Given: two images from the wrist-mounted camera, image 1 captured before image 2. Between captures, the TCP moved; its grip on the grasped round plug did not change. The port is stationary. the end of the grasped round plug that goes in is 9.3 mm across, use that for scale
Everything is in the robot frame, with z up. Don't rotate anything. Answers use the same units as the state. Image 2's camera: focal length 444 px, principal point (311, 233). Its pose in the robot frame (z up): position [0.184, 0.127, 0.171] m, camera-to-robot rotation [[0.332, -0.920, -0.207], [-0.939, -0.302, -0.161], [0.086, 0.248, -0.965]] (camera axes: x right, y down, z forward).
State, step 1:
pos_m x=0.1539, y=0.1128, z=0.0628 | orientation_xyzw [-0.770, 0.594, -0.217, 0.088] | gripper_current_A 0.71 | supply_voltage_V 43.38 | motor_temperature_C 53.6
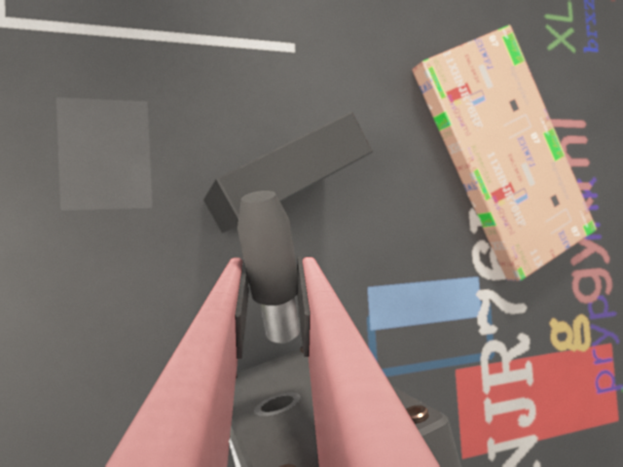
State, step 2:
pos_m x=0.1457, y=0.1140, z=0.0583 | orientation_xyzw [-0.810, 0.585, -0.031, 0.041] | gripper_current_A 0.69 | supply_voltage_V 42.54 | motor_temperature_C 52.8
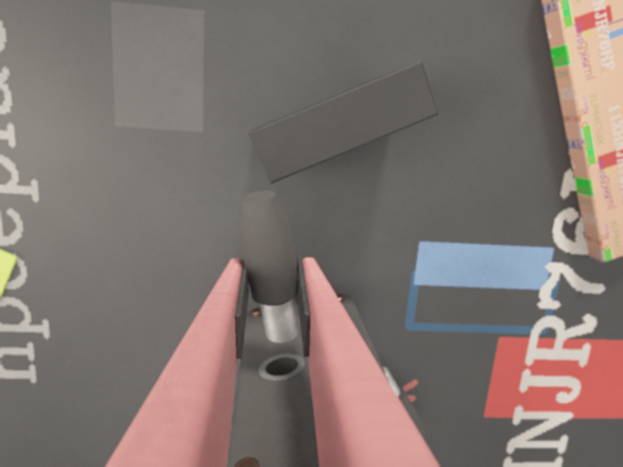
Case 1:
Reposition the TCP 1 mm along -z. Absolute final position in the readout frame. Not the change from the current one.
x=0.1457, y=0.1140, z=0.0573
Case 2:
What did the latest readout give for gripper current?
0.69 A
